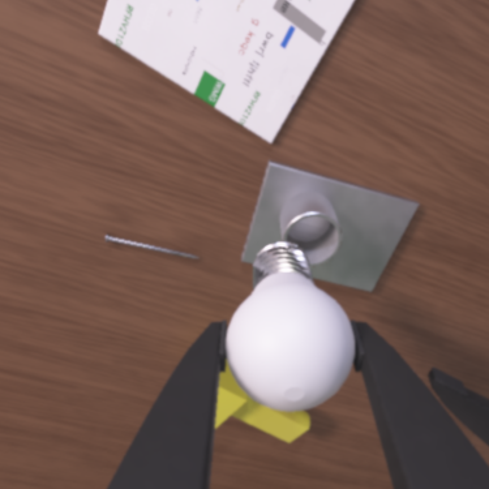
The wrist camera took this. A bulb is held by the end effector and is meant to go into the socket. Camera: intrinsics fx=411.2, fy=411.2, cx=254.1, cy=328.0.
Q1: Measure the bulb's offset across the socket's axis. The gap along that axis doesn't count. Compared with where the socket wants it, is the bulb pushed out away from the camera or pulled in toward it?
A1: Pulled in
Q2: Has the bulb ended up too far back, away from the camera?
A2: No
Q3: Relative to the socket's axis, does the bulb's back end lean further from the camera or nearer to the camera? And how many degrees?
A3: 0°
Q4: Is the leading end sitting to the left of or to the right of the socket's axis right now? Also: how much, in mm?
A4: Left, 16.7 mm
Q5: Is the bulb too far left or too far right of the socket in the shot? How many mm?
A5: Left, 16.7 mm
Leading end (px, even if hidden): (281, 266)
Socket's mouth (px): (312, 241)
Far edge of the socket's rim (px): (315, 263)
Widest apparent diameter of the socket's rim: 53 px
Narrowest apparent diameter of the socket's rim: 46 px
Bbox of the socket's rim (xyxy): [286, 216, 338, 263]
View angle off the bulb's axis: 31°
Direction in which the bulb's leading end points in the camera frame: [0.00, -0.63, 0.77]
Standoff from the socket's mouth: 34.0 mm
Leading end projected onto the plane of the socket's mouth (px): (277, 232)
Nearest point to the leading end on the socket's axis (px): (320, 275)
